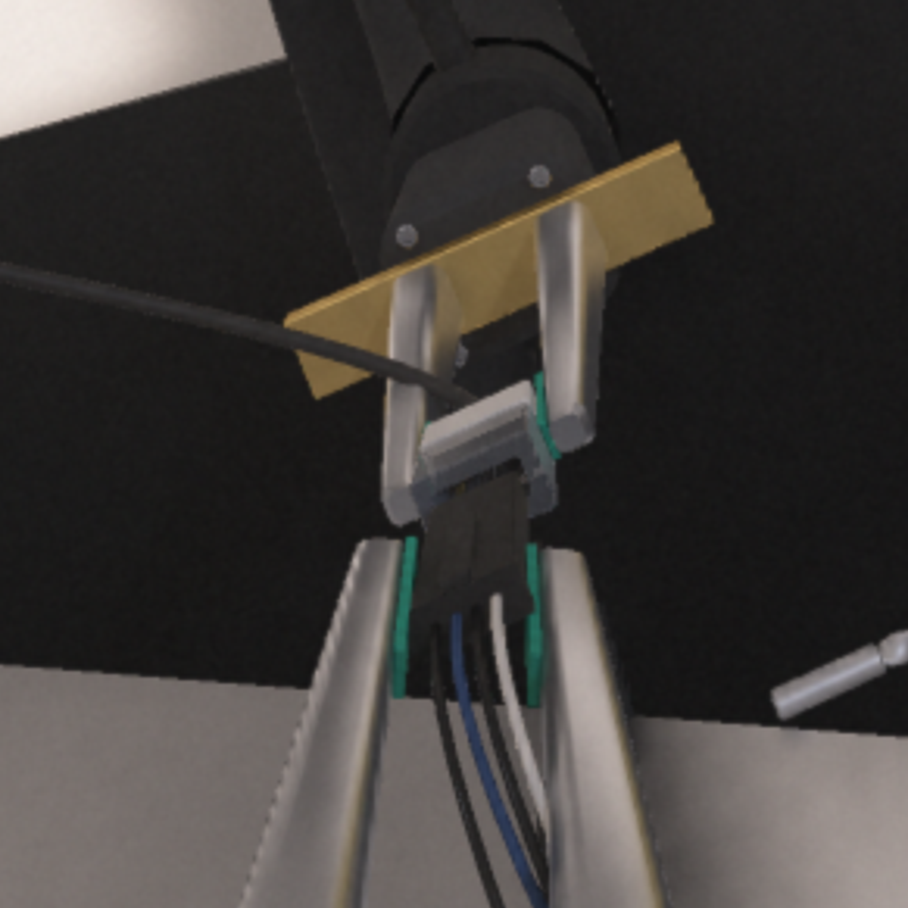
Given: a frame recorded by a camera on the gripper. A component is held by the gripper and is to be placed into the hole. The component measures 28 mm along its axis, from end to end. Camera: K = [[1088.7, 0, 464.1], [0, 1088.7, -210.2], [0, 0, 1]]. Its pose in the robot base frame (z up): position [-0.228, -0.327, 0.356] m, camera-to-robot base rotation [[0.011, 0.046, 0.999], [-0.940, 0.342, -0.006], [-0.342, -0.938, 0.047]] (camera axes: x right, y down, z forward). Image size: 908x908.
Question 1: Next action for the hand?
It's lined up and straight, so guide it straight in.

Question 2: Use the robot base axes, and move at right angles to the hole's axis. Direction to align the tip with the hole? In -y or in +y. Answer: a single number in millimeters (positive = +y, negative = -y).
-0.1

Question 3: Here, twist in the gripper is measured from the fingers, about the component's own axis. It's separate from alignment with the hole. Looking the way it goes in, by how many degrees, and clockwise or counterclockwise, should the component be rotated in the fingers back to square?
It should be rotated 26° clockwise back to square.

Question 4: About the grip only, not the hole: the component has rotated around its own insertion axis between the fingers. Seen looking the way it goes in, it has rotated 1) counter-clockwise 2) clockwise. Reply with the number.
1

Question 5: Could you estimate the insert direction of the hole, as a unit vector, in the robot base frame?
[0.99, 0.00, -0.17]

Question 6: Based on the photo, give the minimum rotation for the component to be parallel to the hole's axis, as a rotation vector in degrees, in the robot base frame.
[0, 0, 0]

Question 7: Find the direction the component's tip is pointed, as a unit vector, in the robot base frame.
[0.99, 0.00, -0.17]

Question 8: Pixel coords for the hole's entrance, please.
(482, 495)

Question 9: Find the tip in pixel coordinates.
(480, 506)

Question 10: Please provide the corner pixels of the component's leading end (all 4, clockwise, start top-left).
(430, 507), (515, 468), (530, 505), (444, 545)

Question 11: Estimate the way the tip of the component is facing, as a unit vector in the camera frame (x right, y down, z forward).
[0.07, 0.21, 0.98]

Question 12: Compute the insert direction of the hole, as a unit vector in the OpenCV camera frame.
[0.07, 0.21, 0.98]

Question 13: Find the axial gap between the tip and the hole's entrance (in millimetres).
3.3 mm

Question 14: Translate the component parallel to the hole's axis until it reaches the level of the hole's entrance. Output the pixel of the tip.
(481, 496)
